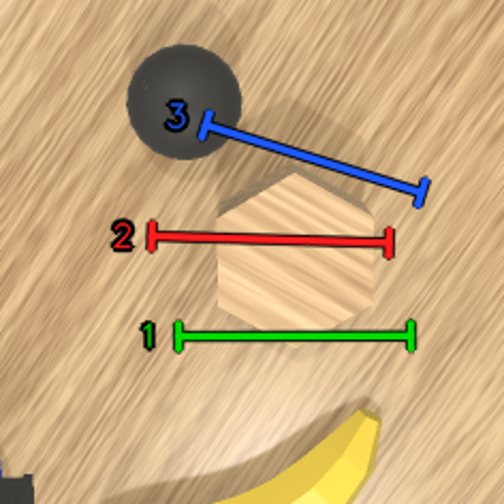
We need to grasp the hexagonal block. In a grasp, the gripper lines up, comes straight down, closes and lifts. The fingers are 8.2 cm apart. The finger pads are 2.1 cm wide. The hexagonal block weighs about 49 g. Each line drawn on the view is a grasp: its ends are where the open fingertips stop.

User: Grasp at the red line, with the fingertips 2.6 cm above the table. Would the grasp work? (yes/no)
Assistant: yes
